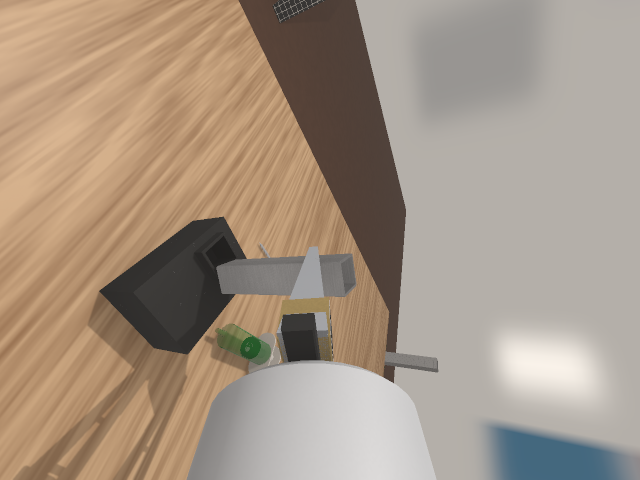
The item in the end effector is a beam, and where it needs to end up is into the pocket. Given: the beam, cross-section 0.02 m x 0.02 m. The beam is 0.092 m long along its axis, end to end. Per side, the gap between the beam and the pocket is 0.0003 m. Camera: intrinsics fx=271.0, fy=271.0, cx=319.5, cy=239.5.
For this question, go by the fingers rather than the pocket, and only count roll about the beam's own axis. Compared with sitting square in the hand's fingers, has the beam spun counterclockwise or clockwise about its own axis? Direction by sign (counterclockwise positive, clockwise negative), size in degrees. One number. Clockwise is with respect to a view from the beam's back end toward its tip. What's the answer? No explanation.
-20
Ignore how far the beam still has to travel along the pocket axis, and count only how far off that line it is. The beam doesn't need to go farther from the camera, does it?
No, it doesn't.
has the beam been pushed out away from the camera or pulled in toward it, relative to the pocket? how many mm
pushed out away from the camera, 4.4 mm
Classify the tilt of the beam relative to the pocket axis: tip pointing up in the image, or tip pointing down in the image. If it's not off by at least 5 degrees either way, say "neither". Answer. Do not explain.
neither
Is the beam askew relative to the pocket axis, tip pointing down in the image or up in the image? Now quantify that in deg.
1 degree down
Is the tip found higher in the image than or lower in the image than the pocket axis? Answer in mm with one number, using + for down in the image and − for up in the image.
14.8
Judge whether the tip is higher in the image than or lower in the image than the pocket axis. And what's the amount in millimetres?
14.8 mm lower
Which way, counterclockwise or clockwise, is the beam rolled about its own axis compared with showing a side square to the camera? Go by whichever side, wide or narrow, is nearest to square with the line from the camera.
counterclockwise
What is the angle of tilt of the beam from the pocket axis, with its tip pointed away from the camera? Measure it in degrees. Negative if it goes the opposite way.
1
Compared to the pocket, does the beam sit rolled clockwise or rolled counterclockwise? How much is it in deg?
24 degrees clockwise
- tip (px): [229, 276]
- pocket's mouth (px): [221, 255]
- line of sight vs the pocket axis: 43 degrees
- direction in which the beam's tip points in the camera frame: [-0.88, 0.07, 0.46]
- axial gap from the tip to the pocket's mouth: 3.1 mm
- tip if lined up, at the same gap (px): [225, 255]
